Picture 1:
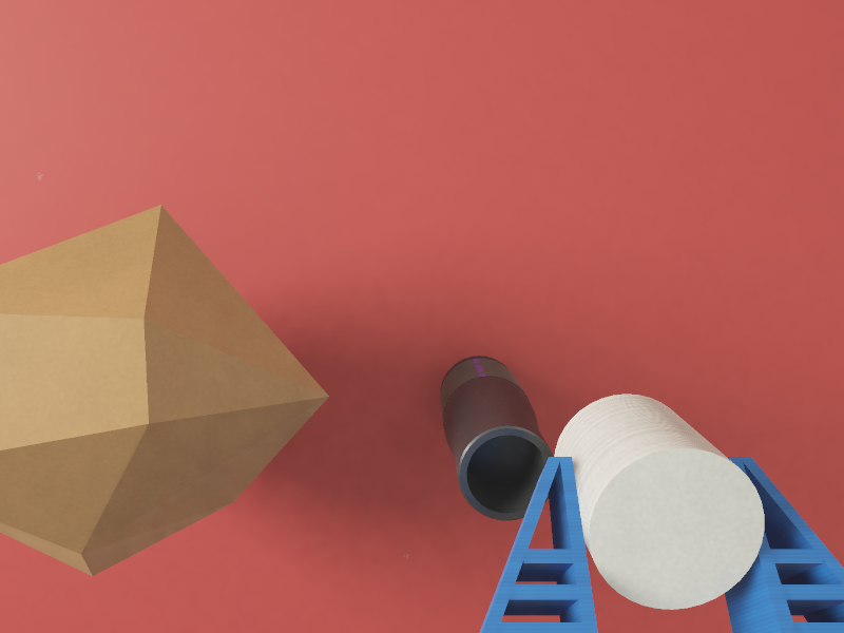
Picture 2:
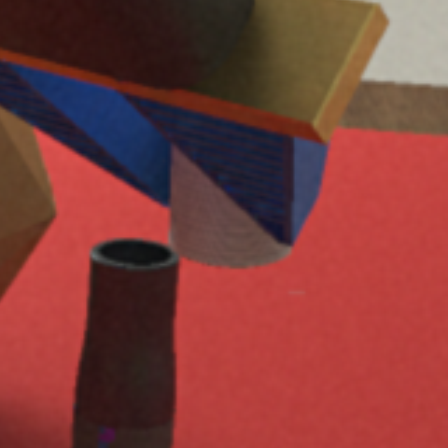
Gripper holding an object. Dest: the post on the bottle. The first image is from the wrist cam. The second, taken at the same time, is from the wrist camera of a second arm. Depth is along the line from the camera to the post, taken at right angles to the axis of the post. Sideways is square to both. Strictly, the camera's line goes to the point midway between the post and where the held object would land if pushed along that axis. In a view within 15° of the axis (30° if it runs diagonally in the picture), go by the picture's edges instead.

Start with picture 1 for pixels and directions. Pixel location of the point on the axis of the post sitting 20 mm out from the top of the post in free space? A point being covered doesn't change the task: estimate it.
(523, 519)
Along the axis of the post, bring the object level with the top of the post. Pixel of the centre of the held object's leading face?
(612, 448)
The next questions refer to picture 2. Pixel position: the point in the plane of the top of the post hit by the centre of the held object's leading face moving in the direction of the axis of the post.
(227, 272)
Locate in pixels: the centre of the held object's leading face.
(230, 244)
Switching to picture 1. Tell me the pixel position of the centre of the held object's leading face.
(622, 459)
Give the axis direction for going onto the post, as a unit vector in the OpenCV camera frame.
[0.00, -0.13, 0.99]
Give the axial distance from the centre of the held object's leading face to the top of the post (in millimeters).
6.2 mm
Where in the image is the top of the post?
(507, 474)
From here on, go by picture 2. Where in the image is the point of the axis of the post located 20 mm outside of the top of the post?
(142, 161)
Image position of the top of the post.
(135, 252)
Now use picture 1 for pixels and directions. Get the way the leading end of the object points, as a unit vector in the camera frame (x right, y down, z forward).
[0.00, -0.19, 0.98]
